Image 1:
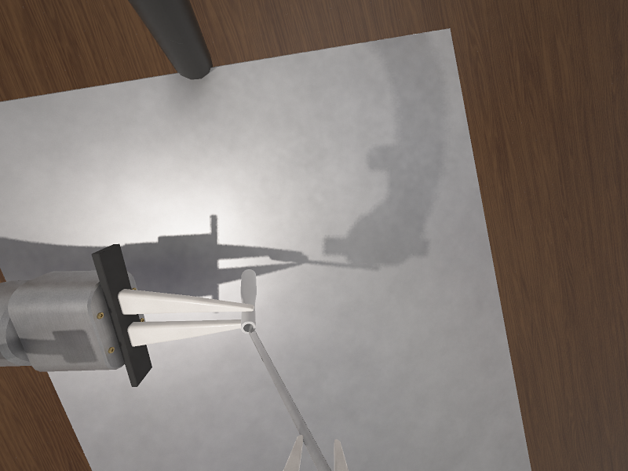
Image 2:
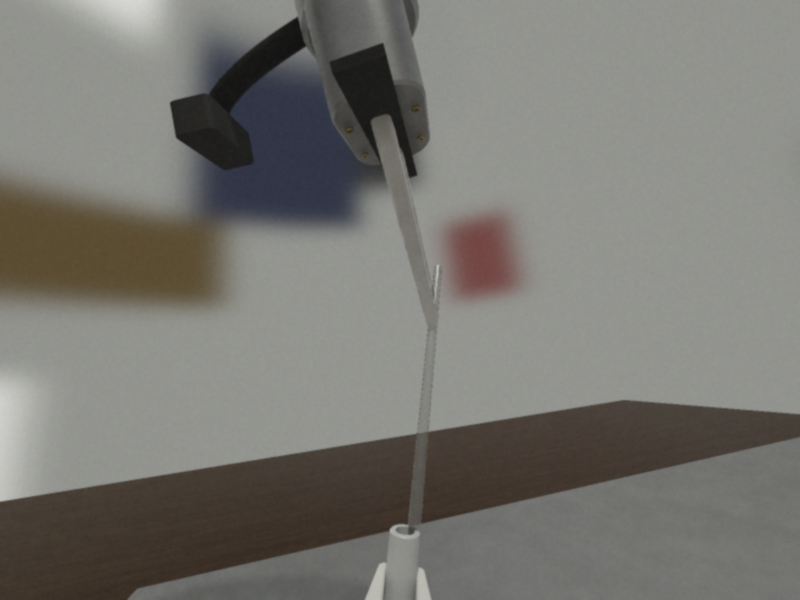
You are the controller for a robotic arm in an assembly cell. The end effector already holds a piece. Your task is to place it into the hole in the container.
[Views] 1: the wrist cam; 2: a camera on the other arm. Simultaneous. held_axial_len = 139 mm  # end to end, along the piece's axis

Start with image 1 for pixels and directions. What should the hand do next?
Tilt the piece's rear end 17 deg to the left, pivoting on its tip. Shift the piece 3 mm to the left and 3 mm nearer to the camera. Then guide it straight in.
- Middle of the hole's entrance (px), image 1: (248,327)
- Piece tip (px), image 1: (251,331)
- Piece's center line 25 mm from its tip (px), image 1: (262,351)
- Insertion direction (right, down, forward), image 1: [-0.26, -0.28, 0.92]
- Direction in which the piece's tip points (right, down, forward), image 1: [-0.54, -0.27, 0.80]
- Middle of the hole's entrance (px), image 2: (404,530)
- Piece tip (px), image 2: (414,526)
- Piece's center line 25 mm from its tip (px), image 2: (420,459)
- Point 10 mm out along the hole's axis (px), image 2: (407,502)
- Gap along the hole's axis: 1 mm
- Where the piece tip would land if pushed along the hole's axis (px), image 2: (413,529)
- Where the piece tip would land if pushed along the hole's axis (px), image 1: (251,330)
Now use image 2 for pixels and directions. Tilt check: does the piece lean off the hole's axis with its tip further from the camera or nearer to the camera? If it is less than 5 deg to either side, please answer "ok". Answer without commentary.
Nearer
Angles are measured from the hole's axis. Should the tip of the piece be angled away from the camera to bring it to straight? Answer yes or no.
yes
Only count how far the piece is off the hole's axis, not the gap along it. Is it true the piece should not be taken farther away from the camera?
Yes
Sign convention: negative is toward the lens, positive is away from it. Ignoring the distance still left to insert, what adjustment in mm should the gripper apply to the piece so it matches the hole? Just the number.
-3
